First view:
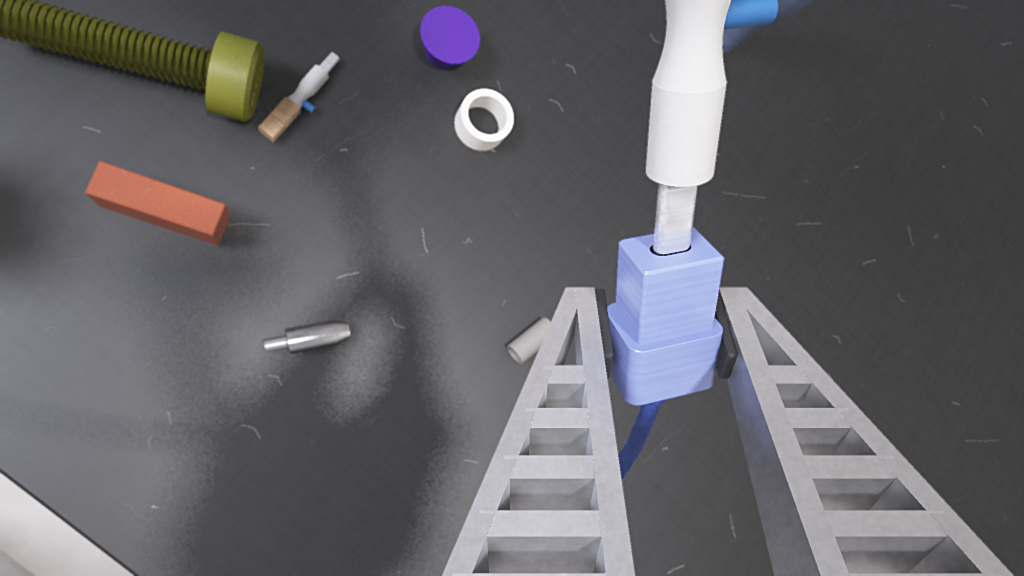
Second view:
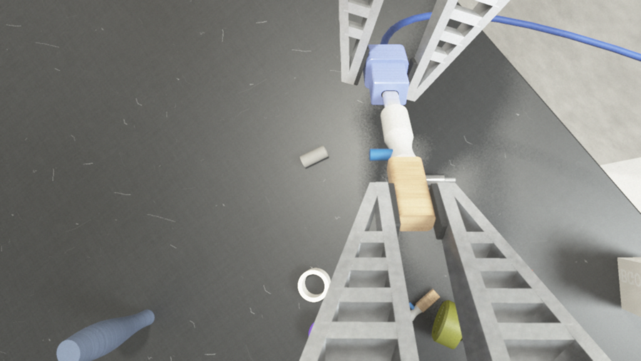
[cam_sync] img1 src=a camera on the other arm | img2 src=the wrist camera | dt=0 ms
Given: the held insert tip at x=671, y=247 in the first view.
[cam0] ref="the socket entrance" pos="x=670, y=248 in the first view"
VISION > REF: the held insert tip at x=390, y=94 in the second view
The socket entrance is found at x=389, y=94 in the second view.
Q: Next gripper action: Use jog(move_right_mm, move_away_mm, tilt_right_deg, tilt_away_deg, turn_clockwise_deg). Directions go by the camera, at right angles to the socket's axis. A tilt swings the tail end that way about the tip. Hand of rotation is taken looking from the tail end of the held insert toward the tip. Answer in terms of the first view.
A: jog(-0.1, 0.2, 0, 0, 0)
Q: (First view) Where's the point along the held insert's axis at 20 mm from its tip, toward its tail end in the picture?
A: x=685, y=112
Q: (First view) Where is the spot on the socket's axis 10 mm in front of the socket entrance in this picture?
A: x=677, y=185
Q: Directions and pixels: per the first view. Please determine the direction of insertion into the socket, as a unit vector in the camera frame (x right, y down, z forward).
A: [0.05, 0.81, 0.58]
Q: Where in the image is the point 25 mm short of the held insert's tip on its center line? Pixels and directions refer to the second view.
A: x=399, y=140
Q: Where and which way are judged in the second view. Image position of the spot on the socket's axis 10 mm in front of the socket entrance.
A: x=393, y=111
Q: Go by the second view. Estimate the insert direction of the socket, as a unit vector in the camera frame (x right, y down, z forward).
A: [0.01, -0.71, 0.70]
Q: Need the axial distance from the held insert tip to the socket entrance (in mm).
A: 0.2
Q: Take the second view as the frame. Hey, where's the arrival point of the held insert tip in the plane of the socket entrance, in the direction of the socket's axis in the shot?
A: x=390, y=93
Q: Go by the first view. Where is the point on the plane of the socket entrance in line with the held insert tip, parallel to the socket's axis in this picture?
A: x=671, y=248
